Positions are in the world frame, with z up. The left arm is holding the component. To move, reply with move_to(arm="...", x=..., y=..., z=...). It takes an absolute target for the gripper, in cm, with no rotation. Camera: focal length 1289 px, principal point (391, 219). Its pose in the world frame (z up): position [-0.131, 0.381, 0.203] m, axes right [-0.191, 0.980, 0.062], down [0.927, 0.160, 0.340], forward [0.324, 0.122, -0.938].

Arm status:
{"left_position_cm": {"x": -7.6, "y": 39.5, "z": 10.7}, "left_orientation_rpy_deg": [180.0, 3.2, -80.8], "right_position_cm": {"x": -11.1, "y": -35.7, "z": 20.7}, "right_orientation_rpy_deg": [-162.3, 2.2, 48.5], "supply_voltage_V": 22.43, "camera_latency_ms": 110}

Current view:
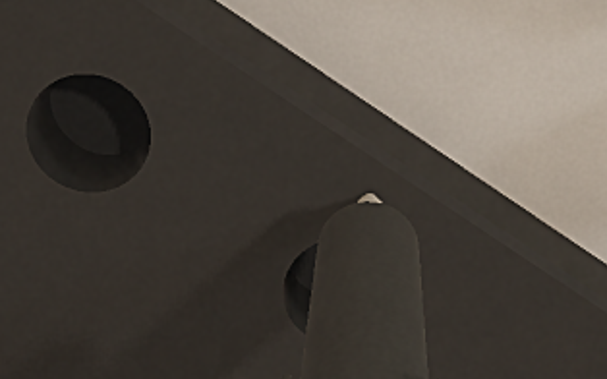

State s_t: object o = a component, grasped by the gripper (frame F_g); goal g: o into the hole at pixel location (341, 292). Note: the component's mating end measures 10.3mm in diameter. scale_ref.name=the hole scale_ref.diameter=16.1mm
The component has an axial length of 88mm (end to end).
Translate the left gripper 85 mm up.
move_to(arm="left", x=-7.6, y=39.5, z=19.2)
